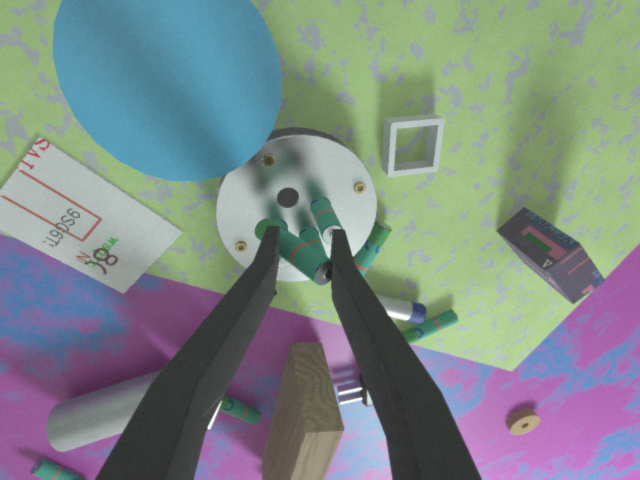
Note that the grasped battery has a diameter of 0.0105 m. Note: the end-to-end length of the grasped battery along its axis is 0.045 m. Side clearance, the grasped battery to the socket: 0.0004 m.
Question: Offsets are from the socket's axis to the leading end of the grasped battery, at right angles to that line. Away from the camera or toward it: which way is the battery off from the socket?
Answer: away

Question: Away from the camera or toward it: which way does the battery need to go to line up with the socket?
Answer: toward

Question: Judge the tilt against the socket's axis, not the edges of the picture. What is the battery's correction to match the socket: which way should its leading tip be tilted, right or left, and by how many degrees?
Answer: Right, 26.8 degrees

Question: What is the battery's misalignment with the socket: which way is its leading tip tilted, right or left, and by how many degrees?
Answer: Left, 26.8 degrees

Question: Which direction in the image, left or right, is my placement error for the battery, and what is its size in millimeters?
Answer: Left, 14 mm

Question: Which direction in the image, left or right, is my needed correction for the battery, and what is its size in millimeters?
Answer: Right, 14 mm

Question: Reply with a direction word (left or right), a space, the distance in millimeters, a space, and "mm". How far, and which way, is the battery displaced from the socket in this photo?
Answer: left 14 mm
